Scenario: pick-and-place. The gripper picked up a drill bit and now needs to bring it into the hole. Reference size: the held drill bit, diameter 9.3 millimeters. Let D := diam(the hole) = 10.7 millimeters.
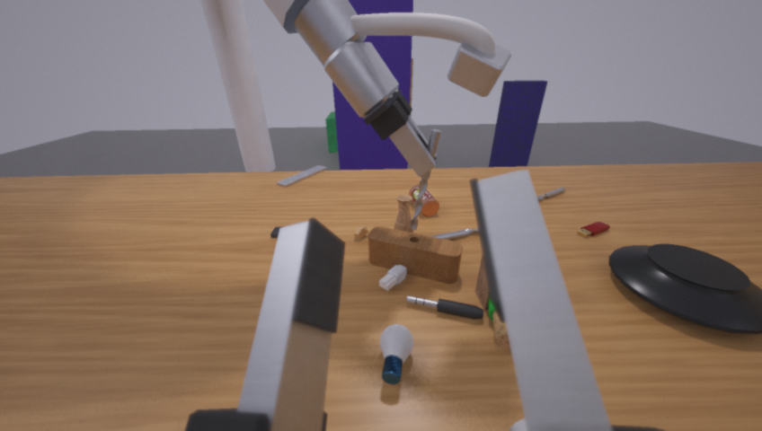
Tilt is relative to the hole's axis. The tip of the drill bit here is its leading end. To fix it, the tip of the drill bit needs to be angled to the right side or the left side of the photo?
It needs to be angled to the right side.
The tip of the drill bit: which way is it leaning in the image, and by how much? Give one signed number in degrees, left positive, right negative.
9.4°
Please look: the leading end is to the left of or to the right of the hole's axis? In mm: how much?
Left, 2.7 mm
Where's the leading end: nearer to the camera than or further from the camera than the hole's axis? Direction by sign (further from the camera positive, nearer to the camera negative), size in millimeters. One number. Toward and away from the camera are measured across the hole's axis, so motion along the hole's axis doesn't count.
11.0
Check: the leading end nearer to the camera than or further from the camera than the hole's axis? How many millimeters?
Further, 11.0 mm
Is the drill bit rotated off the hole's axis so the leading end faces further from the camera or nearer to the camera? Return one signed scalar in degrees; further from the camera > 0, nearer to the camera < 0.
-2.6
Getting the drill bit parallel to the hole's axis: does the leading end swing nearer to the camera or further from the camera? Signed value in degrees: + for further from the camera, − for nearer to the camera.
2.6
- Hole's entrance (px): (414, 239)
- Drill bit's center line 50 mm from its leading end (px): (422, 187)
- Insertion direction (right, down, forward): [0.01, 0.88, 0.48]
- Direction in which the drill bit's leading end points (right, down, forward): [-0.16, 0.88, 0.45]
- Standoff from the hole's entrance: 7.8 mm
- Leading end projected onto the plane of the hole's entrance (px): (412, 234)
